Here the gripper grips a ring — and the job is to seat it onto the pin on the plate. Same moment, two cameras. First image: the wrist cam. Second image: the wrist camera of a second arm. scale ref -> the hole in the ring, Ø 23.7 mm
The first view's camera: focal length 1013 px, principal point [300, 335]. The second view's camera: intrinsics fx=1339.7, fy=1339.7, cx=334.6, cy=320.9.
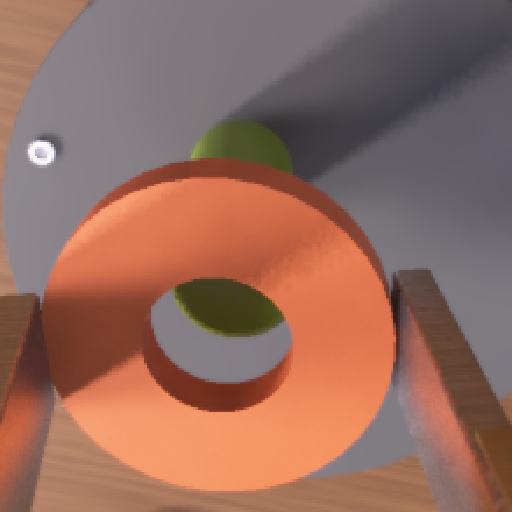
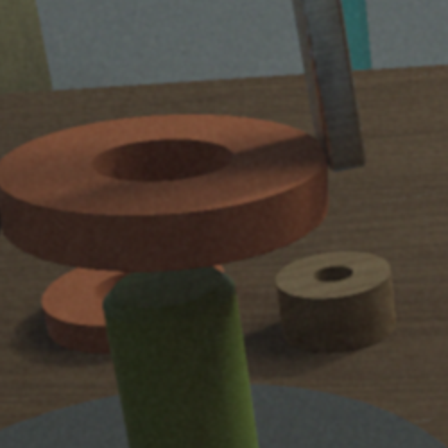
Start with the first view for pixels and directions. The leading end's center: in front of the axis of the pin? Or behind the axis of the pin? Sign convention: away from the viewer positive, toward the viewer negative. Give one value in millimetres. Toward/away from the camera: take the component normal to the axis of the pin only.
+0.6

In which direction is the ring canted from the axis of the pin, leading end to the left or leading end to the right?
Right

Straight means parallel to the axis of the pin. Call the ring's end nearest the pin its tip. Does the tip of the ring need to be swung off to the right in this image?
No.
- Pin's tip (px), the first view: [236, 284]
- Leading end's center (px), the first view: [223, 320]
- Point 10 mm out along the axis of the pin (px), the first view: [235, 309]
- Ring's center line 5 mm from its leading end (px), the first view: [220, 334]
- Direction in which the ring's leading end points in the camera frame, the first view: [0.04, -0.47, 0.88]
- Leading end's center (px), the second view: [166, 211]
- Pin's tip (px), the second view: [167, 283]
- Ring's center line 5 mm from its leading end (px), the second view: [164, 183]
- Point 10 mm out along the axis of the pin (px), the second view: [158, 230]
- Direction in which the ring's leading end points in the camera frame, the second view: [0.02, 0.91, 0.41]
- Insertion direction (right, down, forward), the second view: [0.10, 0.90, 0.42]
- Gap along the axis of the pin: 12.9 mm
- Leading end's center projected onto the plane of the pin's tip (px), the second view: [178, 281]
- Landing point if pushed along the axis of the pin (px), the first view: [225, 286]
